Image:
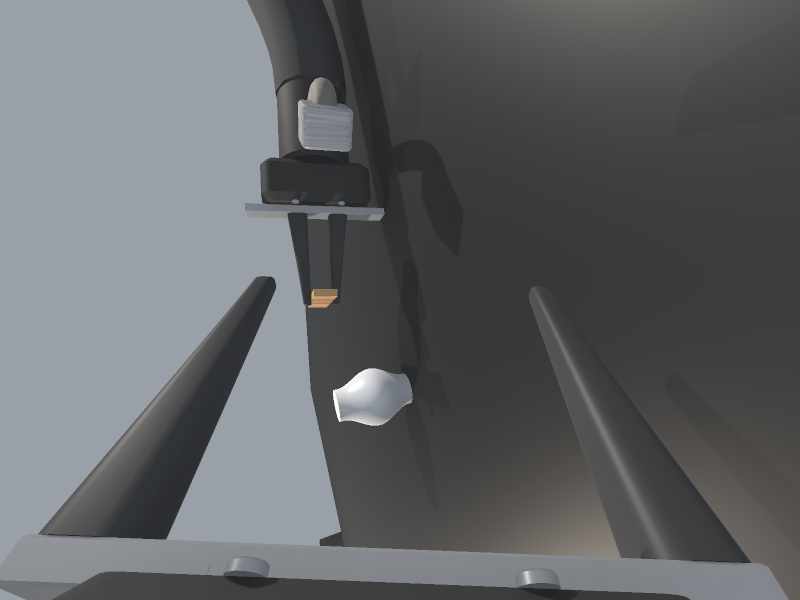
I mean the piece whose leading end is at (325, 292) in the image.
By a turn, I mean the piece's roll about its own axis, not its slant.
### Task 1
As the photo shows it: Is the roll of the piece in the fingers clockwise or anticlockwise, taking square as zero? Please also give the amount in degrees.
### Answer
2° clockwise
